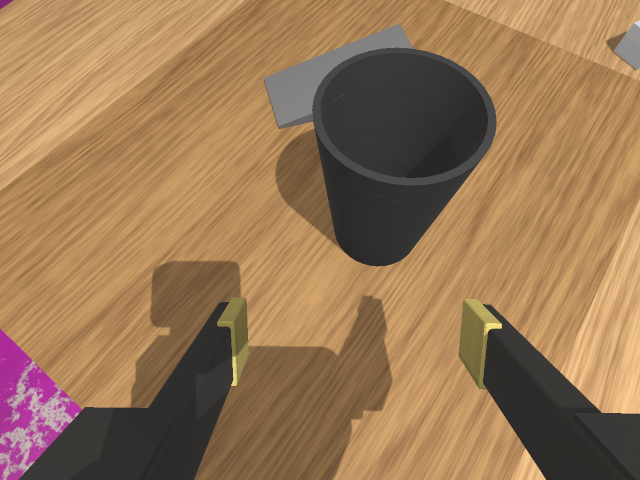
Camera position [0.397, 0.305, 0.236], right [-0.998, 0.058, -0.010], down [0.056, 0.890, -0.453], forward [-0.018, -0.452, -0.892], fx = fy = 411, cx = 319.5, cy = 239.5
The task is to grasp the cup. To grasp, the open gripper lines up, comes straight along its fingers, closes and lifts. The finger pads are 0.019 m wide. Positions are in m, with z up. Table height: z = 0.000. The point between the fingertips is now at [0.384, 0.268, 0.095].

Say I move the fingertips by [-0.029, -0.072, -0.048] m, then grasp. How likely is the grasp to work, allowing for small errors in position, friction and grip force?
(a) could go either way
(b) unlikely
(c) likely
c

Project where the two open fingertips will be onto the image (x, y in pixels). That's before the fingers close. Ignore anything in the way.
[319, 213] and [458, 213]
